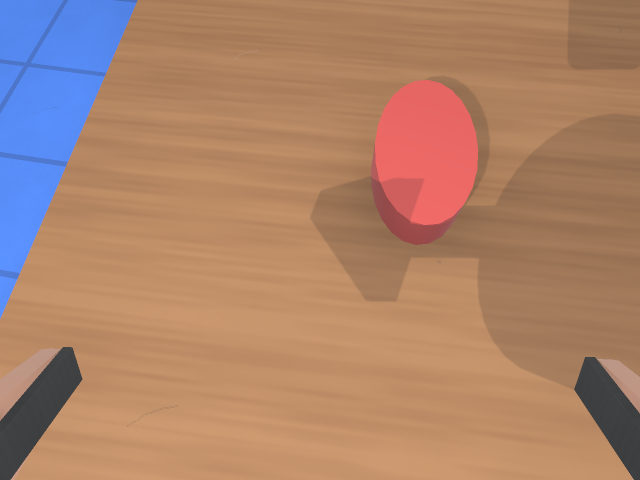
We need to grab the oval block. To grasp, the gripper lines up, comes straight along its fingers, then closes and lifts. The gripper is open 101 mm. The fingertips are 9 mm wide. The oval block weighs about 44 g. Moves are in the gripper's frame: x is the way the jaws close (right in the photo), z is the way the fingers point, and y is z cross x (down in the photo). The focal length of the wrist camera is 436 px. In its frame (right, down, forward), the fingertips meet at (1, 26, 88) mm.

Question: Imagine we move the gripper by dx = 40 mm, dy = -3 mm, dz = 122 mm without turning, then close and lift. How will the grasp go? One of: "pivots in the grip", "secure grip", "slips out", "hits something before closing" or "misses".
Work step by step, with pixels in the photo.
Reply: Open fingertips: (305, 172) and (532, 173)
Their height above the table: 5 mm
Way in: clear.
The fingers overlap it by 27 mm from their tips.
Width at the pads: 42 mm
Once gripped, the pads press on it about 5° from head-on.
Weight: about 44 g
Center of mass: (421, 159)
The pads can hold that.
Answer: secure grip

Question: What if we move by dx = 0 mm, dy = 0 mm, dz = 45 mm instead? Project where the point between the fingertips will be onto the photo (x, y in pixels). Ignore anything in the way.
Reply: (327, 260)

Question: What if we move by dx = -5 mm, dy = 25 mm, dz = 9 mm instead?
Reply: (305, 420)

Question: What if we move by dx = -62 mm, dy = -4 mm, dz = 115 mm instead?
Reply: (189, 174)
